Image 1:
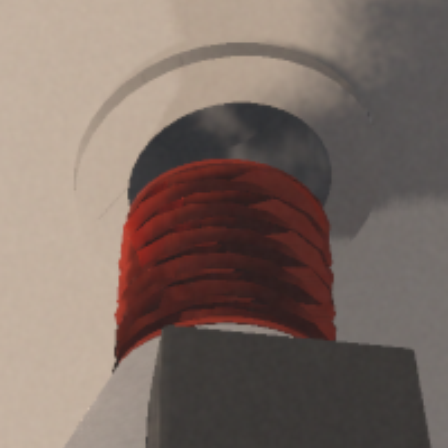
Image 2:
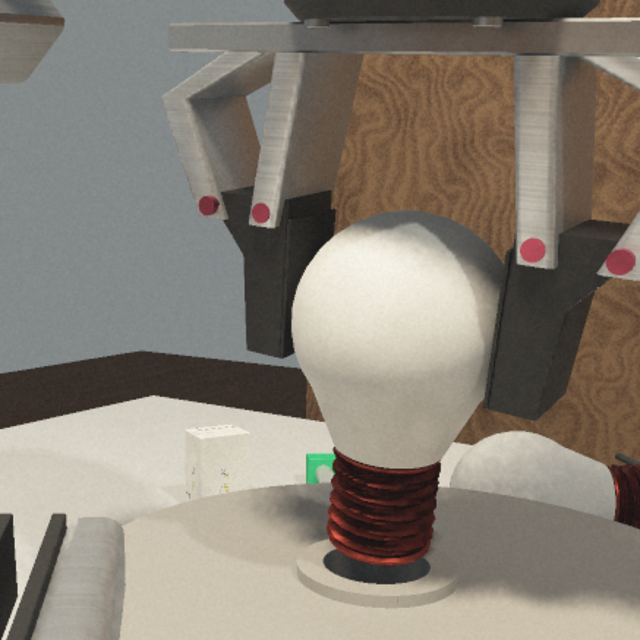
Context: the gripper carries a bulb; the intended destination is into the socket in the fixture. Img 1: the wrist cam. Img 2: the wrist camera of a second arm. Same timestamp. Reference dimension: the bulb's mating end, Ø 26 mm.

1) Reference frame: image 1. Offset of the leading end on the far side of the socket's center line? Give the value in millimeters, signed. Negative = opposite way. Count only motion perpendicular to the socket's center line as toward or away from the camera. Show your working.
Image 1: leading end at x=225, y=227, socket at x=230, y=188
Image 2: leading end at x=378, y=540, socket at x=376, y=563
Let g be the gap along the axis, d the offset away from image 1's camera, and s the offset to the right in image 1
s ≈ -1.7 mm
In image 1 it looks 4.7 mm out along the axis: 0.63 g + 0.78 d + 0.01 s = 4.7
In image 2 it looks 5.7 mm out along the axis: 0.93 g - 0.04 d + 0.36 s = 5.7
Solving: g = 6.8 mm, d = 0.5 mm
Final answer: 0.5
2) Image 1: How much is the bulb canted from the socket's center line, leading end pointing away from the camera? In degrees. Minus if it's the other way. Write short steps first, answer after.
If it were straight, the bulb would be seen about 40° from end-on
It's seen about 46° from end-on
Its back end leans 46 - 40 = 6° away from the camera, so its leading end points toward the camera
Final answer: -6
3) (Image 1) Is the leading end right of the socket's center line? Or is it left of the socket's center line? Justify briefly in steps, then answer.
Leading end at x=225, y=227, socket at x=230, y=188
Gap along the axis ≈ 6.8 mm
Pushed straight in, it lands at x=218, y=194
Its miss has a component of 13.6 px left
Scale that way ≈ 7.77 px/mm
Offset = 13.6 / 7.77 = 1.8 mm
Final answer: Left
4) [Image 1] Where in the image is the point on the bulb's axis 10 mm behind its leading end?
x=225, y=288
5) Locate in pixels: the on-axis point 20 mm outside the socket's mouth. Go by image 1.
x=256, y=293
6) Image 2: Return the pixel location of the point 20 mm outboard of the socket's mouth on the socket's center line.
x=378, y=486
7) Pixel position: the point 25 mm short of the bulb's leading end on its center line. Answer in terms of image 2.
x=387, y=448
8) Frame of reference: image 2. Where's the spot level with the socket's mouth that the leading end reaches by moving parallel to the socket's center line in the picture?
x=377, y=565
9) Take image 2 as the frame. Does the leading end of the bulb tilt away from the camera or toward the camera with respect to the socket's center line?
Away
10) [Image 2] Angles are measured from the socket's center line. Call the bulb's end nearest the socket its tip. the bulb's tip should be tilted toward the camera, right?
yes
